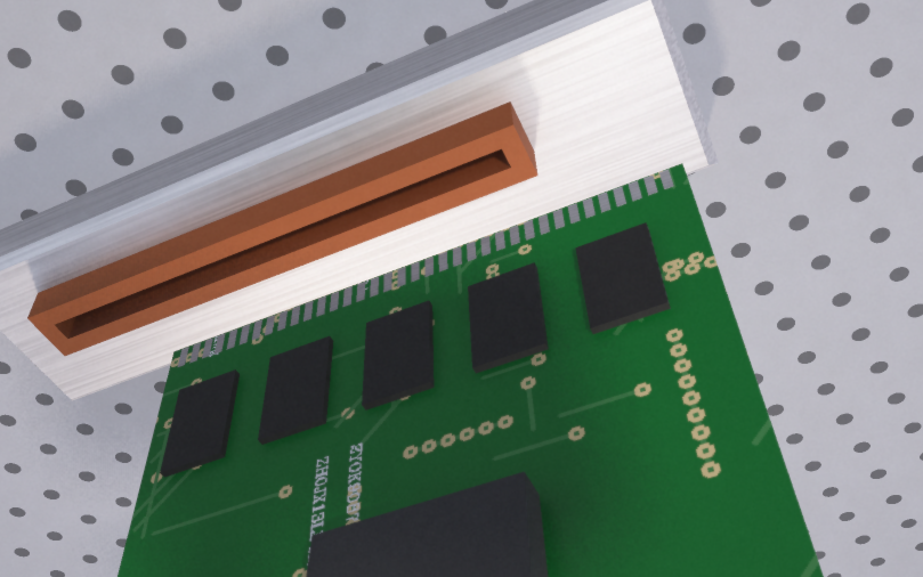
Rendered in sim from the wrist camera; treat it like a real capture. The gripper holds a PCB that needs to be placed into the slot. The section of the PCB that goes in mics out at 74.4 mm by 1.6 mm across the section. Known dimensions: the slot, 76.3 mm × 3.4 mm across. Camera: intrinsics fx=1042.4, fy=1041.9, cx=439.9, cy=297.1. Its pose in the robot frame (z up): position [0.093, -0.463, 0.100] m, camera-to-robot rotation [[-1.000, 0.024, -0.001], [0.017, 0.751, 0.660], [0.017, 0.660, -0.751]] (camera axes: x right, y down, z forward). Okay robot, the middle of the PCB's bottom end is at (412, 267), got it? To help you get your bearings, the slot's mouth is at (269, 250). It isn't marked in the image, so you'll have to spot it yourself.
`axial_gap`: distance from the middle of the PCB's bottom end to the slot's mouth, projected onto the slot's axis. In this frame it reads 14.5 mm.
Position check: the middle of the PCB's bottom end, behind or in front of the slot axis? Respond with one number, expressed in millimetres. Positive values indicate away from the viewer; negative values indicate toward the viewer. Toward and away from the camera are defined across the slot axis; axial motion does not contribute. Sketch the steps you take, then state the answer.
Leading end at (412, 267), slot at (269, 250)
Gap along the axis ≈ 14.5 mm
Pushed straight in, it lands at (412, 202)
Its miss has a component of 61.7 px toward the viewer
Scale that way ≈ 5.43 px/mm
Offset = 61.7 / 5.43 = 11.4 mm
Answer: -11.4

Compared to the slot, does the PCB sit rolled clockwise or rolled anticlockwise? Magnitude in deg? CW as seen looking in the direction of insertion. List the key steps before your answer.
Across its leading end, its midline runs from (186, 350) to (671, 171)
Matched to the slot, that would run from (186, 350) to (671, 171)
So it's rolled about 0°
Answer: 0 degrees

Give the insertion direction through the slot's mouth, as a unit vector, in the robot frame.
[0.00, 0.00, -1.00]

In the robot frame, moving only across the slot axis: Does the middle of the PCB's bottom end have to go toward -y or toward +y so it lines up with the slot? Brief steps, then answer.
Move to the right ≈ -20.1 mm, along [-0.99, 0.15, 0.00]
Move away from the viewer ≈ 11.4 mm, along [0.15, 0.99, 0.00]
y: -20.1 × 0.15 + 11.4 × 0.99 = 8.3 mm
Answer: +y

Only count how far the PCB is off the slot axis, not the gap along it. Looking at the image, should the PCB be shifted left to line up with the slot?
Yes

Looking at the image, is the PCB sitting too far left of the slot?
No

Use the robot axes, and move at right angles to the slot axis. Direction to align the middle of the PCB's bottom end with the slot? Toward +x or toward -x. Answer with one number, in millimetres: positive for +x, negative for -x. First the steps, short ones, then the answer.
Move to the right ≈ -20.1 mm, along [-0.99, 0.15, 0.00]
Move away from the viewer ≈ 11.4 mm, along [0.15, 0.99, 0.00]
x: -20.1 × -0.99 + 11.4 × 0.15 = 21.6 mm
Answer: 21.6

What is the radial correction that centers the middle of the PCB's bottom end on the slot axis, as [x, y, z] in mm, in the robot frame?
[21.6, 8.2, 0.0]
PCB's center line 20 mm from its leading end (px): (412, 374)
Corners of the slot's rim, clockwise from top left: (54, 324), (501, 148), (511, 167), (67, 339)
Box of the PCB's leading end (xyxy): [183, 166, 673, 354]
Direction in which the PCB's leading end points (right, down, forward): [-0.02, -0.66, 0.75]
